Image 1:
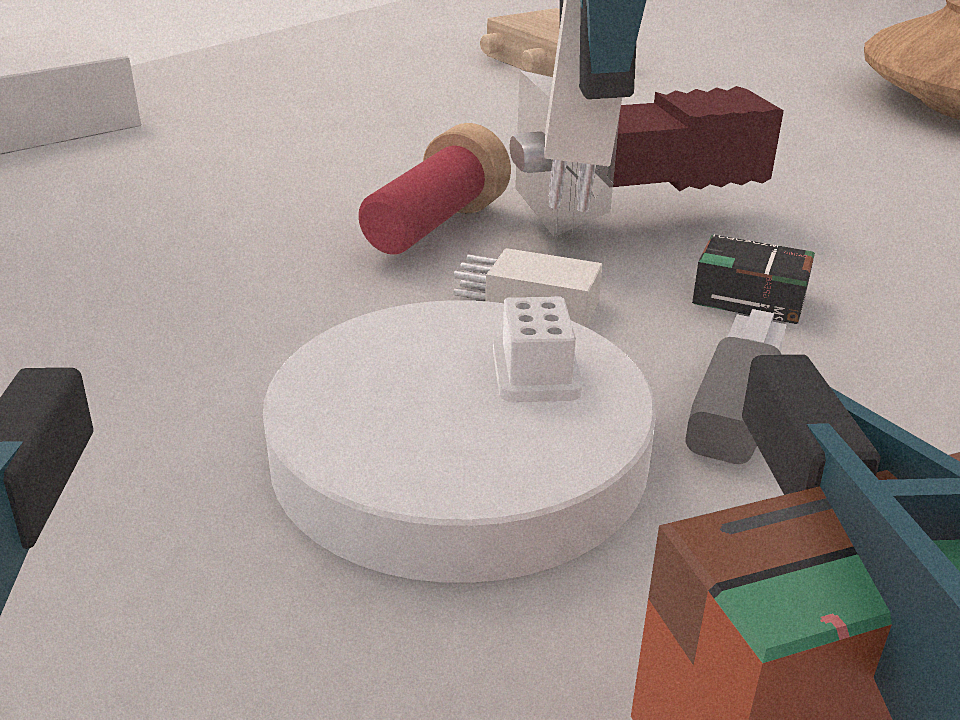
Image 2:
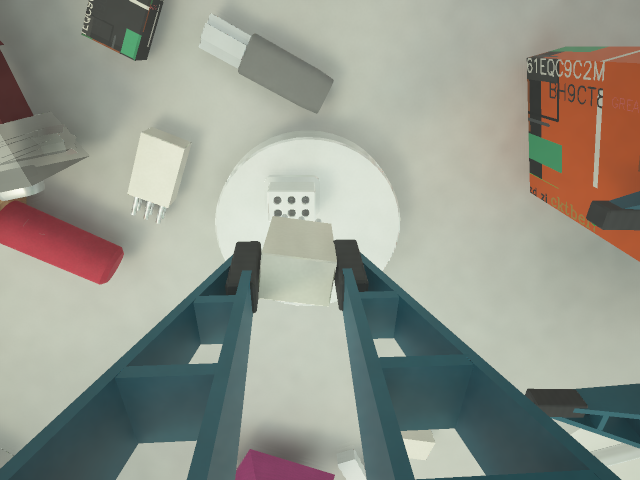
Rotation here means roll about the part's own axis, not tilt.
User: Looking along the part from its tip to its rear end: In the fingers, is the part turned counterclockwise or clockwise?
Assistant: counterclockwise

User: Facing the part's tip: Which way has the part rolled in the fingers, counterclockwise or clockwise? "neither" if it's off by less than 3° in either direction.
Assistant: counterclockwise

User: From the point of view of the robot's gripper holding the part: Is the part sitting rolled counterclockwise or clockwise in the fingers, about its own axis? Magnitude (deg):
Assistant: clockwise, 8°
